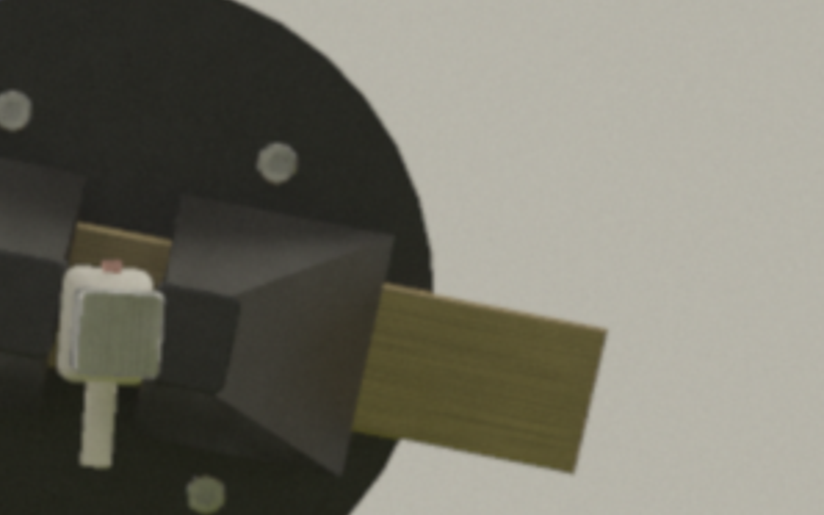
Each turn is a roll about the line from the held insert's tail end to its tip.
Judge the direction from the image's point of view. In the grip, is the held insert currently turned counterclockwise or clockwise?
counterclockwise
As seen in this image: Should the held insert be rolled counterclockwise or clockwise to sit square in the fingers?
clockwise
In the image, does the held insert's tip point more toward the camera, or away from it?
toward
